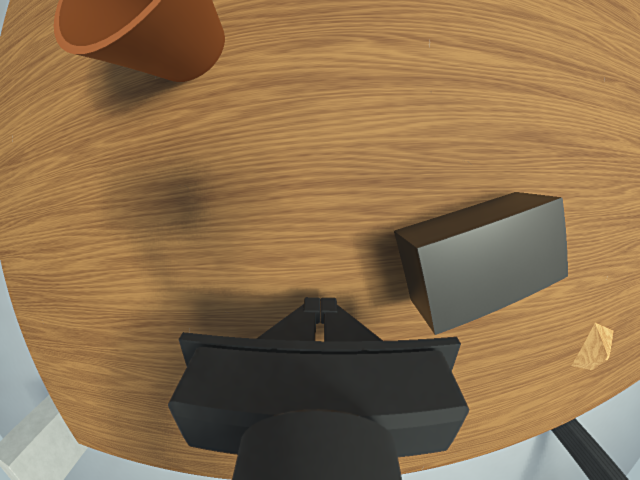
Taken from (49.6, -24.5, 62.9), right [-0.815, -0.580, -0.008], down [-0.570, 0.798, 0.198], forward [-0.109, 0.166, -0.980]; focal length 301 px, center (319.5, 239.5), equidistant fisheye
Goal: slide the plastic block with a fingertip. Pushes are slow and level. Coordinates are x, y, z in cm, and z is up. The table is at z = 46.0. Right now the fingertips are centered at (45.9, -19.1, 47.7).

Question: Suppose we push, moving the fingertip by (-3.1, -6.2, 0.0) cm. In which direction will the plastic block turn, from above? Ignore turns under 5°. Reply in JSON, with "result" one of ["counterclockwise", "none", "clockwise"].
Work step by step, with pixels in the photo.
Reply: The push goes from (320, 303) to (433, 244).
In the photo, it goes mostly right.
The center of mass is at (484, 253). Projected to the push's height, it's at (480, 251).
The push's line passes above the center of mass.
Pushing right, above the center of mass, turns it clockwise.
Answer: {"result": "clockwise"}

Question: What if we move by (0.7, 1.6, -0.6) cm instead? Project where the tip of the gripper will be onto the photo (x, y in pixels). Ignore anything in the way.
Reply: (295, 313)

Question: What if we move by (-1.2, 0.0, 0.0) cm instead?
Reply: (337, 314)

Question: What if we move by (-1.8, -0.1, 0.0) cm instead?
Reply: (346, 319)
